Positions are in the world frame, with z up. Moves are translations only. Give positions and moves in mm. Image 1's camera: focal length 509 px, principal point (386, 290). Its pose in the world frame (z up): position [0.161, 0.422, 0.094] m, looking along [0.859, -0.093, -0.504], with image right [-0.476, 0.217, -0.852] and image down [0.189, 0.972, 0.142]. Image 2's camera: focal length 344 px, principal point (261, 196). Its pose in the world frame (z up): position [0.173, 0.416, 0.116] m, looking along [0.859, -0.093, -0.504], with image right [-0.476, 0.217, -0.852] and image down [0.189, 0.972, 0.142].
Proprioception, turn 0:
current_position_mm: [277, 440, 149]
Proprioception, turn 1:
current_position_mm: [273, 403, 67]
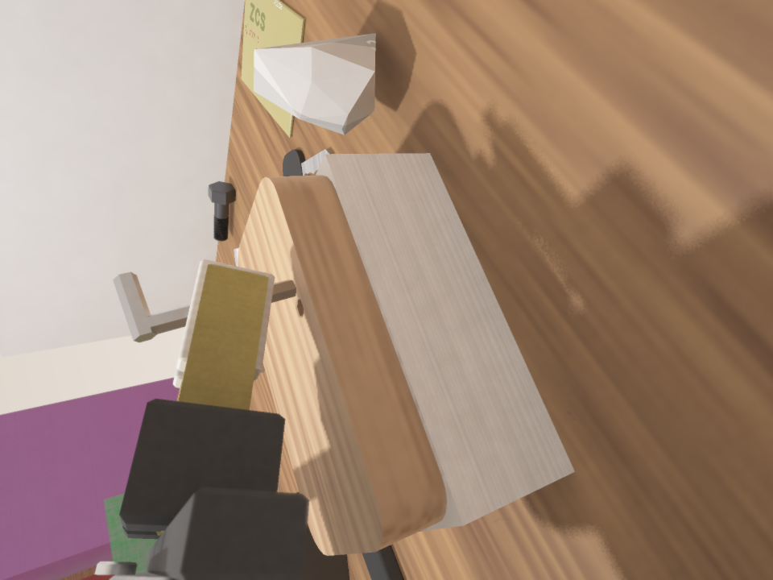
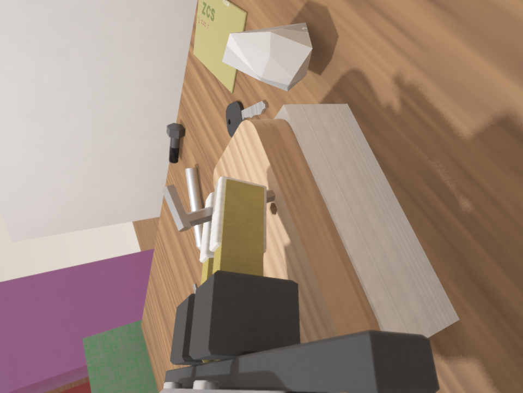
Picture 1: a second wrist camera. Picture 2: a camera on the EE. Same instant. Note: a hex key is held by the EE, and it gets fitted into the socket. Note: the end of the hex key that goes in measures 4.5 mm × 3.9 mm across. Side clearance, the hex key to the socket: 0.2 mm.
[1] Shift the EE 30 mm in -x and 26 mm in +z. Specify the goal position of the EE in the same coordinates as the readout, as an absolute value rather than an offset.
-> [243, 403, 93]
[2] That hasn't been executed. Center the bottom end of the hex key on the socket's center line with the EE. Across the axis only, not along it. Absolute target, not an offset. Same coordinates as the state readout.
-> [279, 407, 67]
